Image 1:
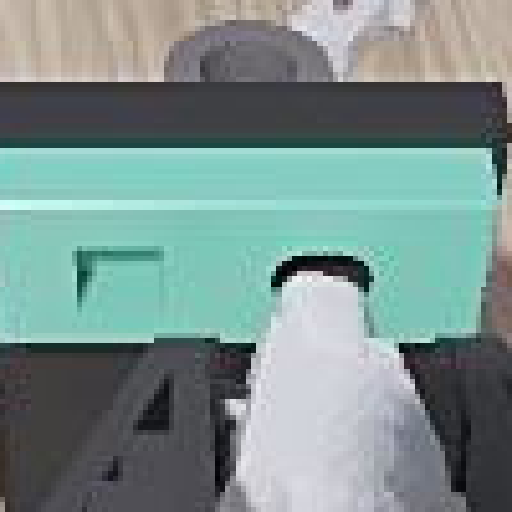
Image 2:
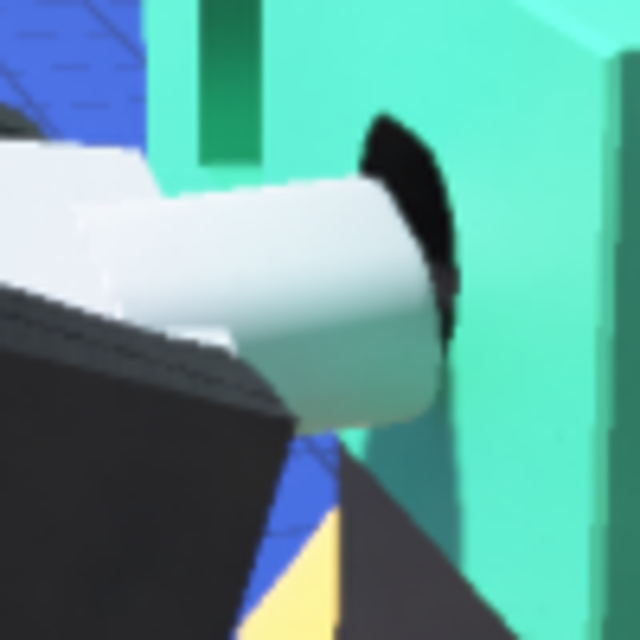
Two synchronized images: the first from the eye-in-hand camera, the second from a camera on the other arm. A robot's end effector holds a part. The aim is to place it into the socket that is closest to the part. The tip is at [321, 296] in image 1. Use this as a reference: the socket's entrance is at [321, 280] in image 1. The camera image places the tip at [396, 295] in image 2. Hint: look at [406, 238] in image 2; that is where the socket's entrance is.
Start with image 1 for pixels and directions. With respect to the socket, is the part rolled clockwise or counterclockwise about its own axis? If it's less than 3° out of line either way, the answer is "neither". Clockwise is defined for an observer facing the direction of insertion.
clockwise
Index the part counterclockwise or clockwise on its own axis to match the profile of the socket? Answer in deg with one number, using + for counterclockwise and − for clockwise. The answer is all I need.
18
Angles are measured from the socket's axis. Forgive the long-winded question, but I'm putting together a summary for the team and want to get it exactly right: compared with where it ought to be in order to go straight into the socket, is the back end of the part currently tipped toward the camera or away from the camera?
Away
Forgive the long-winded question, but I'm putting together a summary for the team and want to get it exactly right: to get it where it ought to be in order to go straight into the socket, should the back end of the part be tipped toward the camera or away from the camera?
Toward
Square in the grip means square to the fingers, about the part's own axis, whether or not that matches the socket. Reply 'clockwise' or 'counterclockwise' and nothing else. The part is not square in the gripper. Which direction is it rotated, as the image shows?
clockwise
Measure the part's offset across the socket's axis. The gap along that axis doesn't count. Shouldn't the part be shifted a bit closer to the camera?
Yes
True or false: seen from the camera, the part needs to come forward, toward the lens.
True
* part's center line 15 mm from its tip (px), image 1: [330, 406]
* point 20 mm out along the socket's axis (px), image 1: [334, 423]
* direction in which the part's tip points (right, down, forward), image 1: [-0.01, -0.75, 0.66]
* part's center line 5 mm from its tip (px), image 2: [243, 315]
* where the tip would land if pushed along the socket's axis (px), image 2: [405, 294]
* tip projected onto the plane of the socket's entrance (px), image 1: [320, 294]
